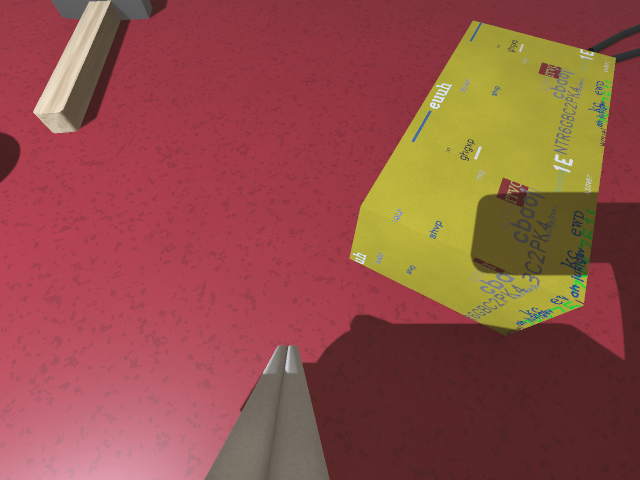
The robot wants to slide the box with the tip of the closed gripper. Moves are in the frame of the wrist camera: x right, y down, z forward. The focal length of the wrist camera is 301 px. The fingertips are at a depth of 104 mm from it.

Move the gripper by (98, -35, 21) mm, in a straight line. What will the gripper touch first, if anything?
The box
